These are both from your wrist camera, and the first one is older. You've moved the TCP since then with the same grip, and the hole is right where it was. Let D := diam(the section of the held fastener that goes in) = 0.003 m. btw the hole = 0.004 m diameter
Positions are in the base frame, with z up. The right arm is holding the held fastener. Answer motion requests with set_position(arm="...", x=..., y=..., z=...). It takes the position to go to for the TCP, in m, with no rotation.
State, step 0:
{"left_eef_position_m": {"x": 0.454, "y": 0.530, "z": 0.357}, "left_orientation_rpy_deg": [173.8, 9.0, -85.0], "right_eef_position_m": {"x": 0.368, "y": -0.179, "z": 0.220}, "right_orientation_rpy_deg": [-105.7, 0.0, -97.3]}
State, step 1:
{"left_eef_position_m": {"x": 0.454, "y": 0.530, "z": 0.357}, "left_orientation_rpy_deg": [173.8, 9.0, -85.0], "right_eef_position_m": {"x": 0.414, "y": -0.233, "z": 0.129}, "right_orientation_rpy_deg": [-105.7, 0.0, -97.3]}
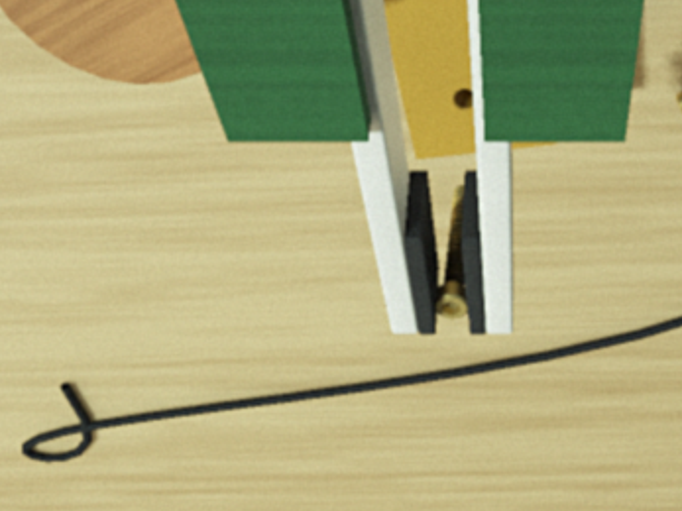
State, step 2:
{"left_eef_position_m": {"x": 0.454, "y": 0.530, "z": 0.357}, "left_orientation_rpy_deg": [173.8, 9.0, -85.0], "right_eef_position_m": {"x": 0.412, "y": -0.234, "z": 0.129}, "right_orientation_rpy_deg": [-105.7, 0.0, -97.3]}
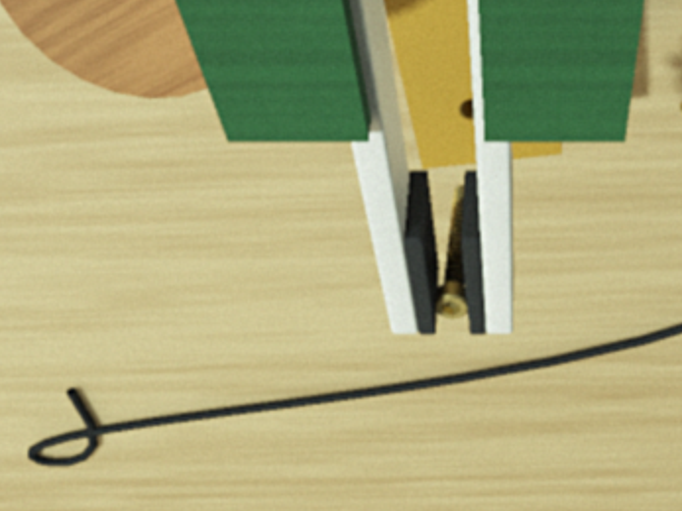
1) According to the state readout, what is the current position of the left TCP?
{"x": 0.454, "y": 0.530, "z": 0.357}
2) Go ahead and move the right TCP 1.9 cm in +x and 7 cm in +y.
set_position(arm="right", x=0.431, y=-0.164, z=0.129)
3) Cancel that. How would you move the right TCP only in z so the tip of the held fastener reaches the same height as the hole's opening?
set_position(arm="right", x=0.412, y=-0.234, z=0.097)
